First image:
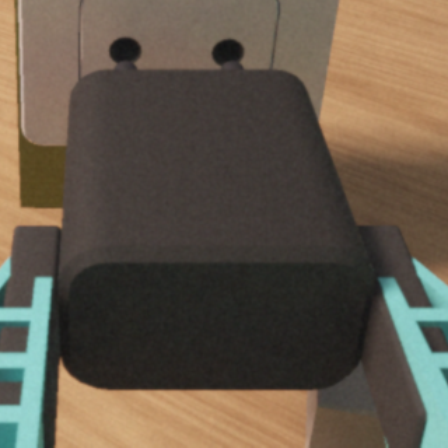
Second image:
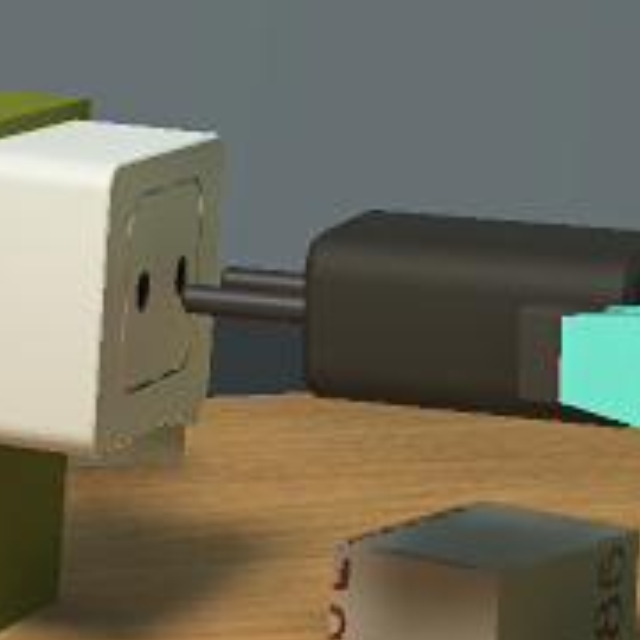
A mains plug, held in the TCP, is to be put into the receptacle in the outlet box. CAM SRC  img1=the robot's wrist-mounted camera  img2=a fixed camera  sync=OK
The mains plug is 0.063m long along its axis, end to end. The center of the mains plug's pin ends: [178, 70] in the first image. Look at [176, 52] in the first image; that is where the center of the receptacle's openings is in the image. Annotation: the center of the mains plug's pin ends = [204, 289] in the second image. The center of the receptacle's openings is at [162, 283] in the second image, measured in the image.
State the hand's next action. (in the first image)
It's lined up and straight, so push it straight in.
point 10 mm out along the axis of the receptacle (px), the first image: [180, 81]
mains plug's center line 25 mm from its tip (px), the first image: [189, 149]
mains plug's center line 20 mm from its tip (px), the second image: [343, 301]
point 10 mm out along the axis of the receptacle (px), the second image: [230, 291]
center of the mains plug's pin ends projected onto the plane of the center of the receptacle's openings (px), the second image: [162, 284]
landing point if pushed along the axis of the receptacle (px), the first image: [176, 52]
